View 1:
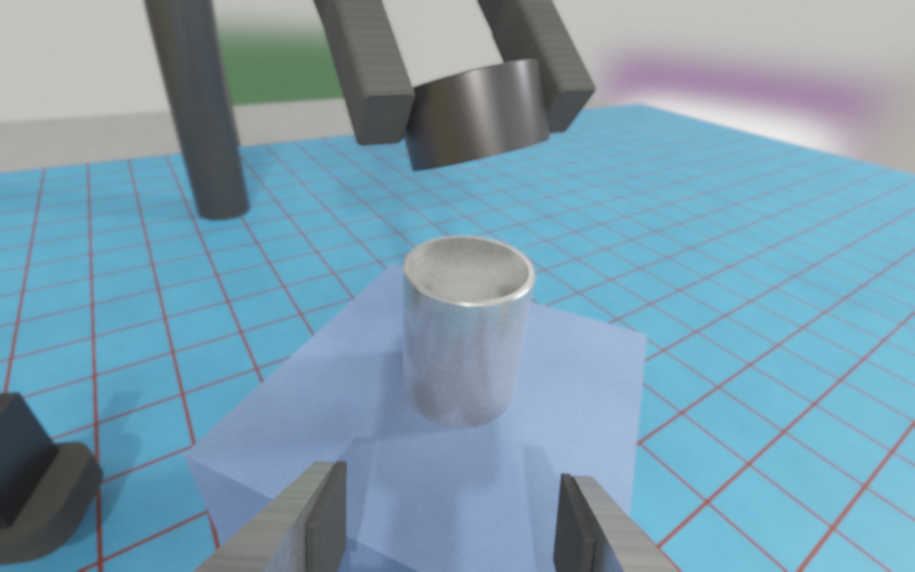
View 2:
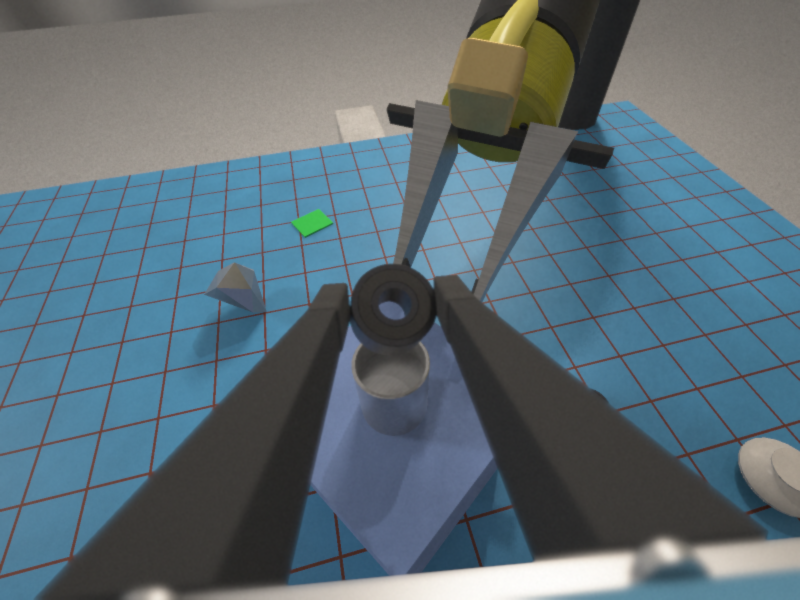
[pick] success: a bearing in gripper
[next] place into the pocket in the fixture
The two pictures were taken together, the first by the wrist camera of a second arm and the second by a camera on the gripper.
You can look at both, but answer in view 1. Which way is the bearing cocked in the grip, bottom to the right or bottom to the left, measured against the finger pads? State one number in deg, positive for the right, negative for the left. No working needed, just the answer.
9
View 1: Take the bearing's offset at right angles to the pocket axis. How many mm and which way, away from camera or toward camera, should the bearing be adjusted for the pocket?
3 mm away from the camera.
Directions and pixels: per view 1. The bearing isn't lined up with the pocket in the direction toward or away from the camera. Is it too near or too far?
Too near
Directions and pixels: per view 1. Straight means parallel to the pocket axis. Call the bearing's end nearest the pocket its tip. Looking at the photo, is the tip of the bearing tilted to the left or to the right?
To the right.
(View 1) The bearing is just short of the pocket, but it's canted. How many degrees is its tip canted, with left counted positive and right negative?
-17°
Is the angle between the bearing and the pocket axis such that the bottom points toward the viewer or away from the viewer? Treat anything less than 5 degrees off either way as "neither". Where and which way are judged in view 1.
toward
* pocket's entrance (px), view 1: (469, 265)
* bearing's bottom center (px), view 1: (479, 154)
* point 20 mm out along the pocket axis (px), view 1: (475, 191)
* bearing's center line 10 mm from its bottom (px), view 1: (469, 104)
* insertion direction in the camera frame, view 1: [-0.06, 0.83, 0.56]
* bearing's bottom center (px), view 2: (389, 315)
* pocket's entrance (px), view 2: (390, 361)
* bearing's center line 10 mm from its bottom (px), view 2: (393, 307)
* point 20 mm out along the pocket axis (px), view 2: (388, 335)
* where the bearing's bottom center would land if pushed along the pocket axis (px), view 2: (392, 356)
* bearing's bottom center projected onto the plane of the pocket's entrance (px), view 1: (469, 271)
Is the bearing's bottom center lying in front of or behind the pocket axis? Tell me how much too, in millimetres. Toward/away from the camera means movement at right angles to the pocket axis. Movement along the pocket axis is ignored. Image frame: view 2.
3 mm behind
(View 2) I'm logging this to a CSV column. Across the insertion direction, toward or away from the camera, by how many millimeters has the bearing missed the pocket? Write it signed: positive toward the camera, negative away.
-3
